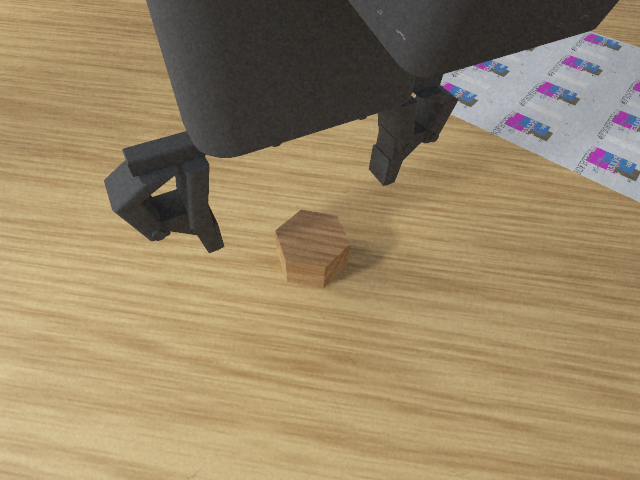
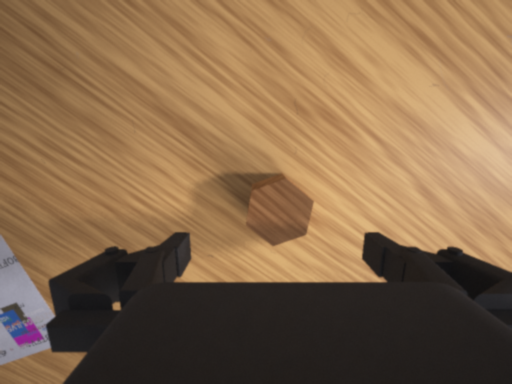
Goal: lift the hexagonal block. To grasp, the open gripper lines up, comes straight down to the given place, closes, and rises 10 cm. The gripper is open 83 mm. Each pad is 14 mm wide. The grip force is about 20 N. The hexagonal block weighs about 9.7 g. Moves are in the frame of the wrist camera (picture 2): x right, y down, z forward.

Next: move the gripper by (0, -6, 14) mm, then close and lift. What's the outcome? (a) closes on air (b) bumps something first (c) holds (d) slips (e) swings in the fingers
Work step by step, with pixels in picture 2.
Open fingertips: (197, 228) and (350, 229)
Their height above the table: 12 mm
Way in: clear.
The fingers overlap it by 7 mm from their tips.
Width at the pads: 31 mm
Once gripped, the pads press on it about 5° from head-on.
Weight: about 9.7 g
Center of mass: (277, 208), 11 mm horizontally from the middle of where it's gripped
The pads can hold that.
Answer: c

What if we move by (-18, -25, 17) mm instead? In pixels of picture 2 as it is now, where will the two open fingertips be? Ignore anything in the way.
(166, 192) and (315, 192)

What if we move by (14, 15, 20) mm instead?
(225, 263) and (370, 263)
